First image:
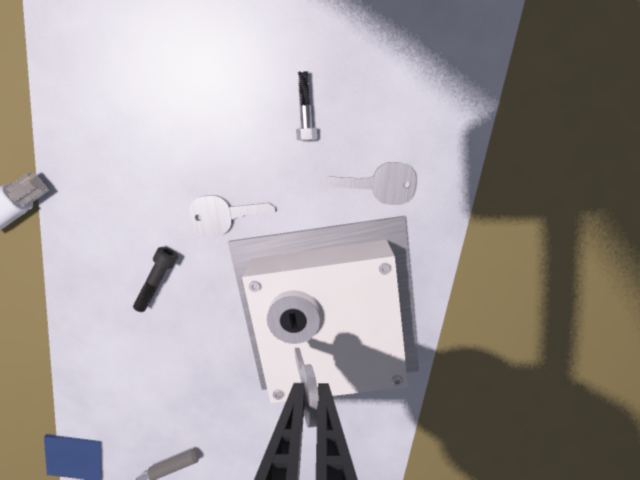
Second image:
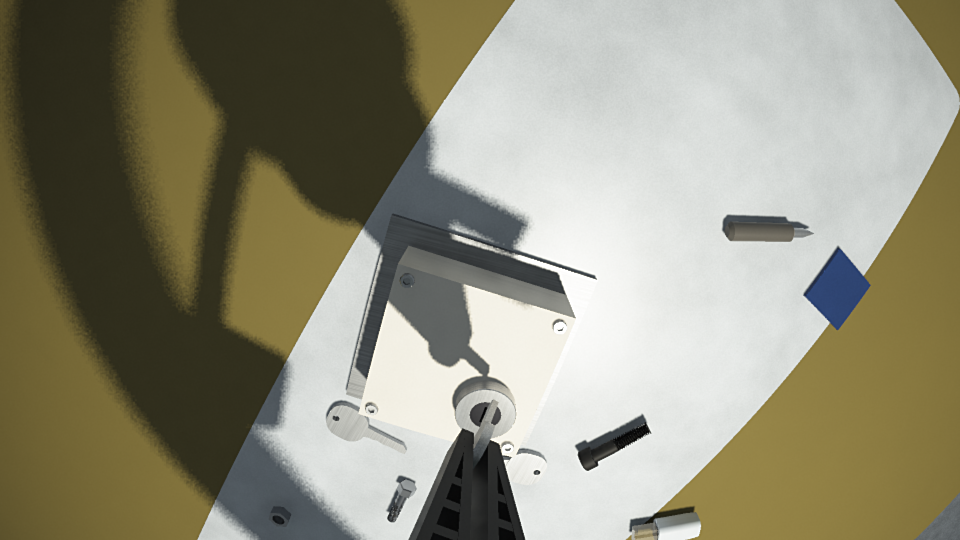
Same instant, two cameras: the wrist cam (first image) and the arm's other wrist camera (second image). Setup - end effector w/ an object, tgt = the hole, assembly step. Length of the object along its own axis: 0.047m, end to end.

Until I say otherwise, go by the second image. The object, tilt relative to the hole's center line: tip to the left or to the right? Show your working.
Tip at (492, 404)
30 mm back along its center line: (477, 443)
If it were straight, that would be at (493, 448)
The difference has a component of 16.1 px to the left
At about 2.76 px/mm, that's 16.1 / 2.76 = 5.8 mm
Its back end leans asin(5.8 / 30) = 11° that way, so its tip points to the right
Answer: right

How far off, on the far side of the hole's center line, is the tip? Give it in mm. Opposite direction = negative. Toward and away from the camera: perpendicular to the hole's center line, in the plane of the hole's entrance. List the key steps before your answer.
The second image: tip at (492, 404), hole at (485, 415)
The first image: tip at (297, 349), hole at (293, 320)
Let g be the gap along the axis, d the offset away from the second image's camera, and s the offset to the right in the second image
s ≈ 3.2 mm
In the second image it looks -4.7 mm out along the axis: 0.56 g + 0.83 d - 0.01 s = -4.7
In the first image it looks 13.5 mm out along the axis: 0.48 g - 0.71 d + 0.51 s = 13.5
Solving: g = 8.2 mm, d = -11.2 mm
Answer: -11.2

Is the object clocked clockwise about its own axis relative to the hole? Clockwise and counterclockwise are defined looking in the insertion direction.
yes

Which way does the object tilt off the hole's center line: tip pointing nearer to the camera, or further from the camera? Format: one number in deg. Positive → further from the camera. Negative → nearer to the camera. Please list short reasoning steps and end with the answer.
Tip at (492, 404)
30 mm back along its center line: (477, 443)
If it were straight, that would be at (493, 448)
The difference has a component of 4.1 px nearer to the camera
At about 2.14 px/mm, that's 4.1 / 2.14 = 1.9 mm
Its back end leans asin(1.9 / 30) = 4° that way, so its tip points further from the camera
Answer: +4
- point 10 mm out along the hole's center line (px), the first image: (291, 331)
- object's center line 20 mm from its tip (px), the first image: (303, 372)
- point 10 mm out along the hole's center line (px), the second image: (485, 428)
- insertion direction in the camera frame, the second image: [0.02, -0.31, 0.95]
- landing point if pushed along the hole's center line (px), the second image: (492, 393)
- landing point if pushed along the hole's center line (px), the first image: (298, 340)

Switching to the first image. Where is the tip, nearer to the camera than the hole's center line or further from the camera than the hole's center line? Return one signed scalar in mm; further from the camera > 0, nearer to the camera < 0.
+11.0

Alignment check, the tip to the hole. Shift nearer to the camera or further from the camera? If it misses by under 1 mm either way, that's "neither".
nearer
